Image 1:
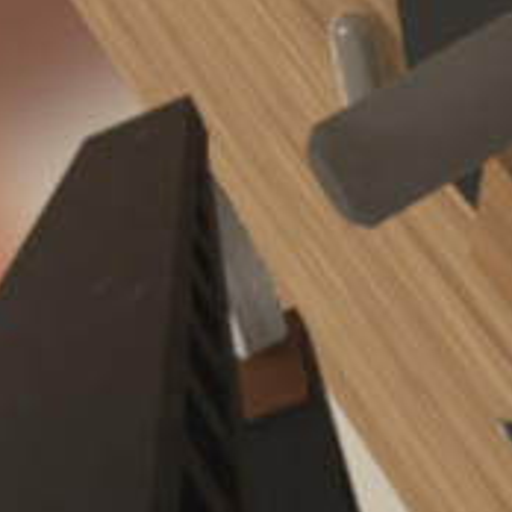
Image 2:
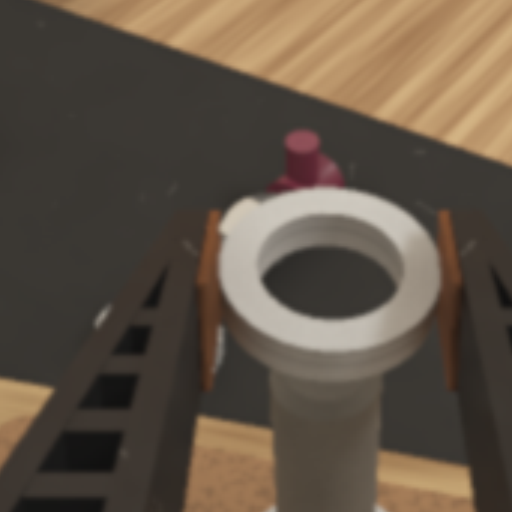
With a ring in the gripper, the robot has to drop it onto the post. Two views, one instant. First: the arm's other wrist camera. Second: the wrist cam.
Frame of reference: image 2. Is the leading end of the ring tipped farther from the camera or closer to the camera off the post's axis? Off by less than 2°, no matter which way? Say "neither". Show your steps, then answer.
If it were straight, the ring would be seen about 43° from end-on
It's seen about 42° from end-on
Its tail end leans 43 - 42 = 1° closer to the camera, so its leading end points farther from the camera
Answer: neither
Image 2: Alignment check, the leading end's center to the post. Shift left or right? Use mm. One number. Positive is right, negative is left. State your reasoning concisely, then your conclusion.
Leading end at (328, 296), post at (325, 367)
Gap along the axis ≈ 13.6 mm
Pushed straight on, it lands at (328, 369)
Its miss has a component of 2.7 px right
Scale that way ≈ 7.67 px/mm
Offset = 2.7 / 7.67 = 0.4 mm
Answer: -0.4
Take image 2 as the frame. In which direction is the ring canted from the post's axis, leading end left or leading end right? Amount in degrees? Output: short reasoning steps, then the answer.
Leading end at (328, 296)
10 mm back along its center line: (332, 239)
If it were straight, that would be at (328, 238)
The difference has a component of 4.2 px right
At about 8.46 px/mm, that's 4.2 / 8.46 = 0.5 mm
Its tail end leans asin(0.5 / 10) = 3° that way, so its leading end points left
Answer: 3° left
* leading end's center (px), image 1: (233, 239)
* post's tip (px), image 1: (328, 185)
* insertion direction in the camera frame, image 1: [0.86, -0.50, 0.09]
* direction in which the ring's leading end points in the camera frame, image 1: [0.88, -0.46, 0.13]
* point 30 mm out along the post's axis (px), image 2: (325, 196)
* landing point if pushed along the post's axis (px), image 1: (328, 183)
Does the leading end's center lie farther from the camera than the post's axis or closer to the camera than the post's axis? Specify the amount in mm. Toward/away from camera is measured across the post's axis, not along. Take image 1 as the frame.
0.5 mm closer
